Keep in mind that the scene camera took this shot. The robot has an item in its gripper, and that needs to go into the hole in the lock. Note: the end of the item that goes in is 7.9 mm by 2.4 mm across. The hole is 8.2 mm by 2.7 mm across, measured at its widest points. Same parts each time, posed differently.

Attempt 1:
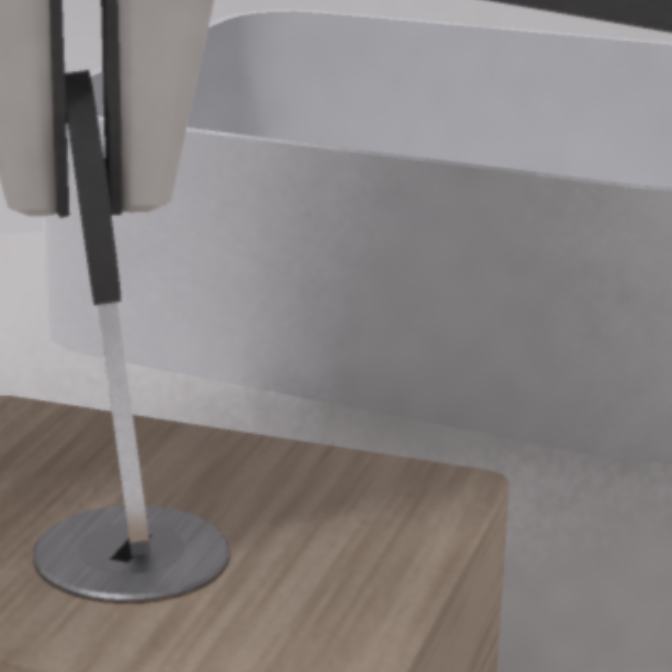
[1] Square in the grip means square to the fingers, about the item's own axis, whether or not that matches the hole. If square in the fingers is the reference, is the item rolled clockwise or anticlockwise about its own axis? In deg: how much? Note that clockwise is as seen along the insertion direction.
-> 0.3° clockwise
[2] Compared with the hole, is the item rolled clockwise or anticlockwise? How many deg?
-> 27.3° anticlockwise

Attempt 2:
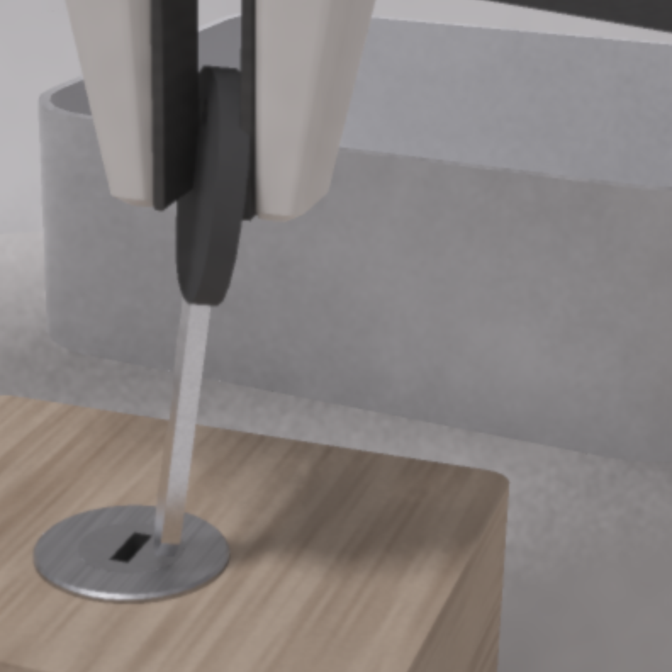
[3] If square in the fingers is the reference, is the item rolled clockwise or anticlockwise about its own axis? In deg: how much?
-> 29.4° anticlockwise
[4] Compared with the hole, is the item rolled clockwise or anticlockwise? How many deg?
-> 29.1° anticlockwise

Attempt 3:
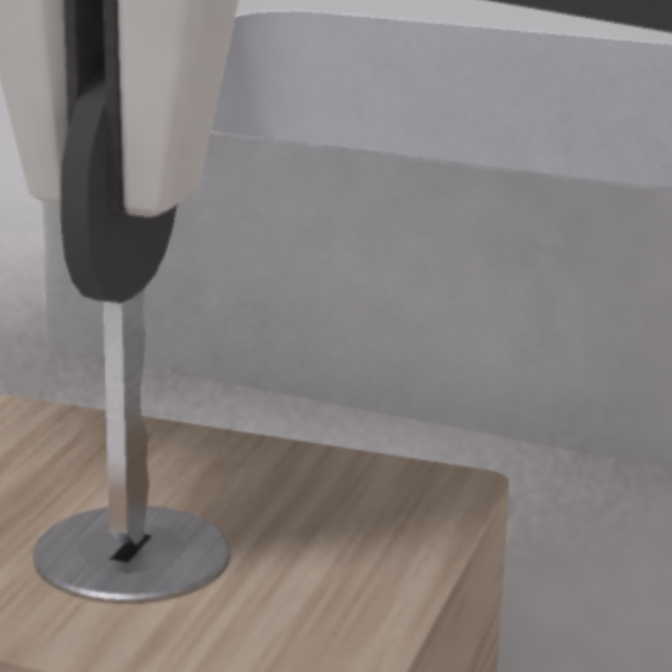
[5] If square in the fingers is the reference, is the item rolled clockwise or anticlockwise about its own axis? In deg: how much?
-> 0.0°
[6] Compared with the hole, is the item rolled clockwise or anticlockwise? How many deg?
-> 0.0°

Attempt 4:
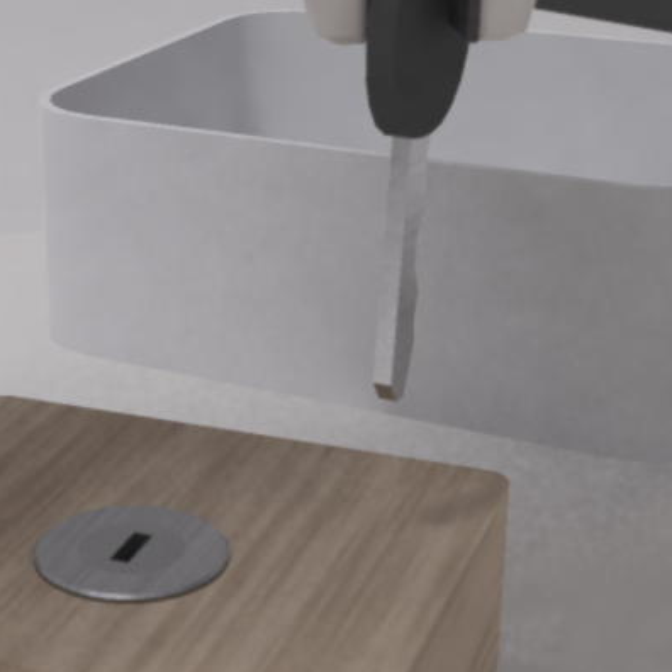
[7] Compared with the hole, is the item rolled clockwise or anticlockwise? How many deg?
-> 4.8° clockwise

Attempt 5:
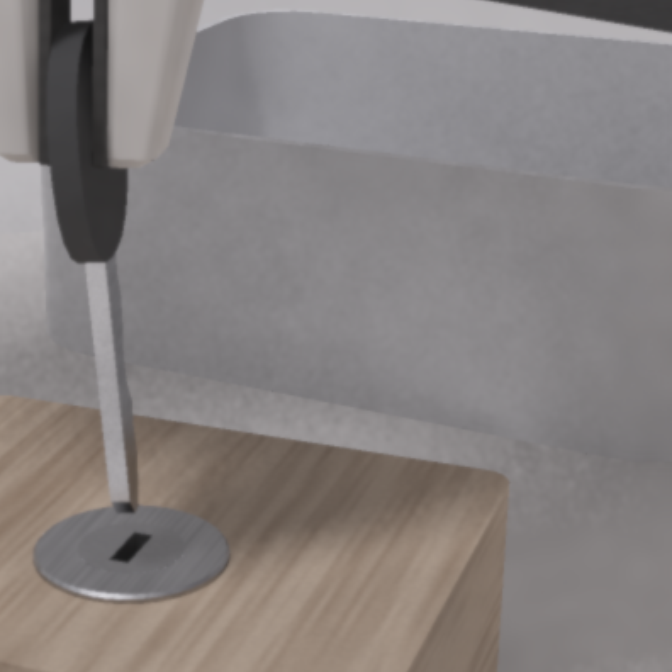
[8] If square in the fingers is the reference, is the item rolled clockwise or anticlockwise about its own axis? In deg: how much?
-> 0.0°
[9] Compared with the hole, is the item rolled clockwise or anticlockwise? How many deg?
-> 13.4° anticlockwise

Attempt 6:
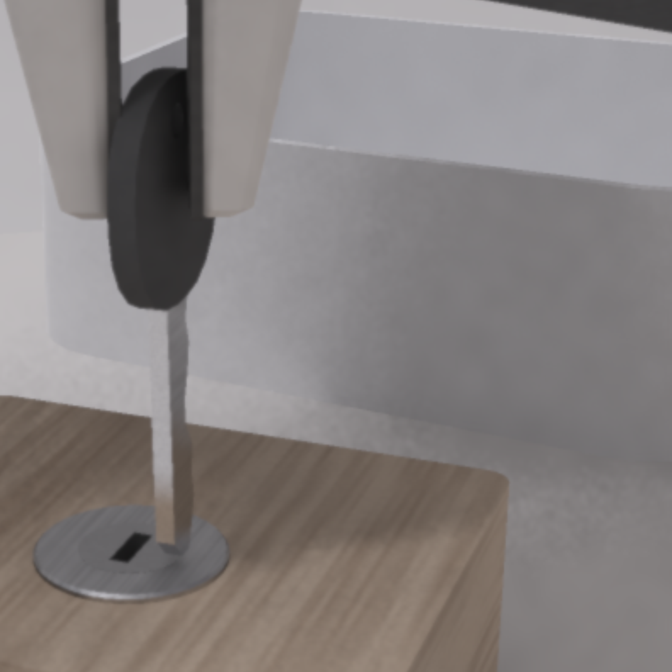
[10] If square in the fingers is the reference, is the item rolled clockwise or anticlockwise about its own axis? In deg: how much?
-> 21.8° clockwise
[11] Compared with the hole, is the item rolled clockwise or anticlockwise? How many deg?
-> 1.6° anticlockwise

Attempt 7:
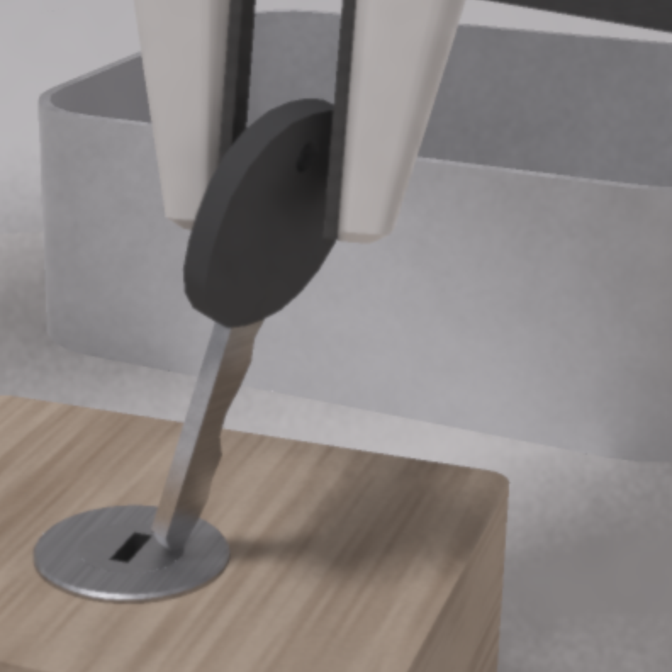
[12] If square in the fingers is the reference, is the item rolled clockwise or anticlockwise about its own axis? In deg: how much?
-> 28.6° clockwise
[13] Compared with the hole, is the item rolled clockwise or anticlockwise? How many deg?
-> 16.9° clockwise
